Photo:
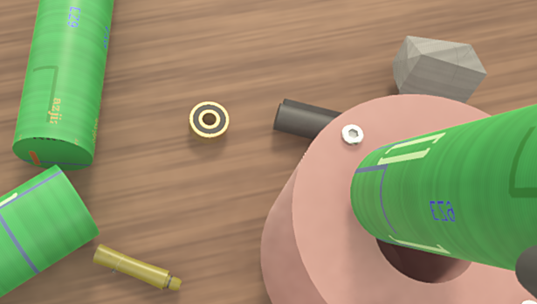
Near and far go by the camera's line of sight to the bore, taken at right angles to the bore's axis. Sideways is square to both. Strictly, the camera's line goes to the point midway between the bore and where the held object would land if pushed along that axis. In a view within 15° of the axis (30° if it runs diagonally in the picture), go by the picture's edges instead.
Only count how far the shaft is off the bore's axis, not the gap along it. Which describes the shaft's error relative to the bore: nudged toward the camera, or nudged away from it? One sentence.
It's nudged toward the camera.
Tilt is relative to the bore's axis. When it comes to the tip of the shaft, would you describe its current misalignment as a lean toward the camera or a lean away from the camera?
Away
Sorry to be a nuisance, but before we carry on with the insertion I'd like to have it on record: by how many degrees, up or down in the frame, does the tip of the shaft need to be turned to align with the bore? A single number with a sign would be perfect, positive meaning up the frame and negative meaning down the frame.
-15°
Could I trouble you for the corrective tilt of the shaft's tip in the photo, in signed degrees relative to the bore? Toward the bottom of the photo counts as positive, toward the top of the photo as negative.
+15°
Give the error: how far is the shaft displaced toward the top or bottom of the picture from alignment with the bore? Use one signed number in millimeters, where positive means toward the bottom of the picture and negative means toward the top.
-13 mm
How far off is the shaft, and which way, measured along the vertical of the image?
13 mm toward the top
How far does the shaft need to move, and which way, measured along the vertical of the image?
13 mm toward the bottom
